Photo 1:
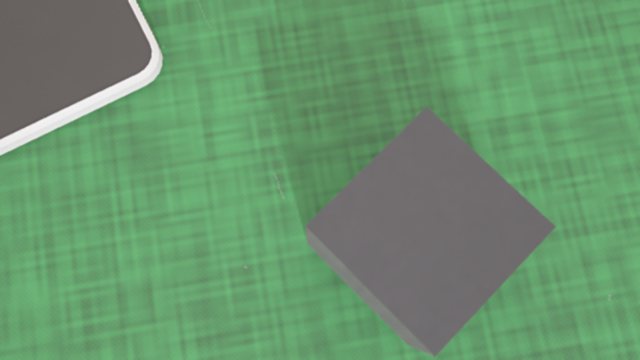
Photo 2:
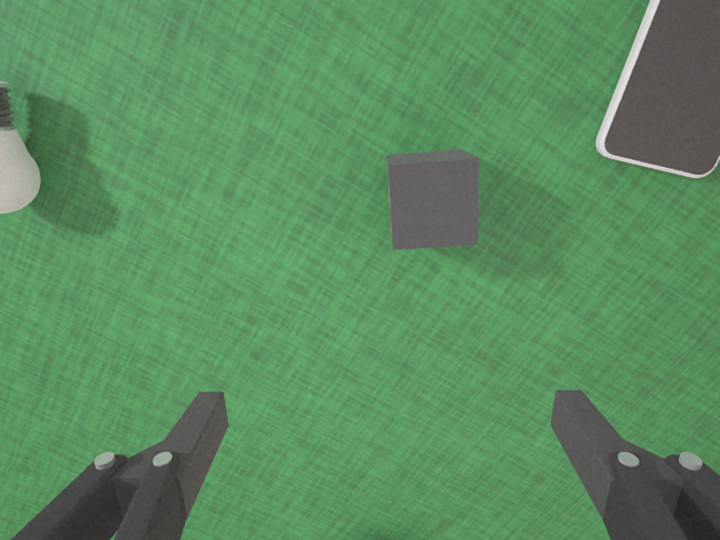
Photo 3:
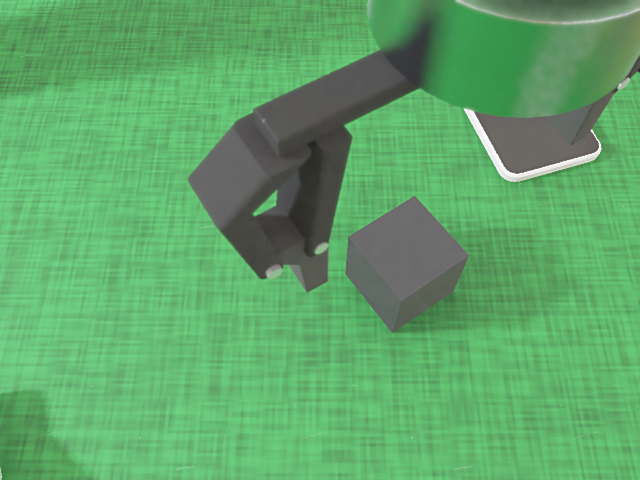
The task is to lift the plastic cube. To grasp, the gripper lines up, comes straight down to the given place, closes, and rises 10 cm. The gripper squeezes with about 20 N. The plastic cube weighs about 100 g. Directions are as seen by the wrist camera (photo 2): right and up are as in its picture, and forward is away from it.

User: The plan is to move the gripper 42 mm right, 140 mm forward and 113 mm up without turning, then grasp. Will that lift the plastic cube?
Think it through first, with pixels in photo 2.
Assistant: Open fingertips: [357, 163] and [525, 160]
Their height above the table: 5 mm
Way in: clear.
The fingers overlap it by 44 mm from their tips.
Width at the pads: 48 mm
Once gripped, the pads press on it head-on.
Weight: about 100 g
Center of mass: [429, 197], 21 mm horizontally from the middle of where it's gripped
The pads can hold that.
Answer: Yes.

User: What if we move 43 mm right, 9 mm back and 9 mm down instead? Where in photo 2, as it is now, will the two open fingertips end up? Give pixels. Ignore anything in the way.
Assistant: [358, 446] and [709, 446]

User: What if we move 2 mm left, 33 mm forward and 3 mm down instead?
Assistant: [246, 392] and [513, 391]

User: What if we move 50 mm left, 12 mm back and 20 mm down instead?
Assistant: [50, 486] and [401, 487]

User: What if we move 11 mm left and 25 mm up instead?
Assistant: [194, 332] and [519, 330]

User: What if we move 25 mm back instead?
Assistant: [200, 437] and [591, 436]

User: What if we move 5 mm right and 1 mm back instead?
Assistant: [240, 410] and [569, 409]

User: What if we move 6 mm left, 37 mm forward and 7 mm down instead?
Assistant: [237, 398] and [498, 397]
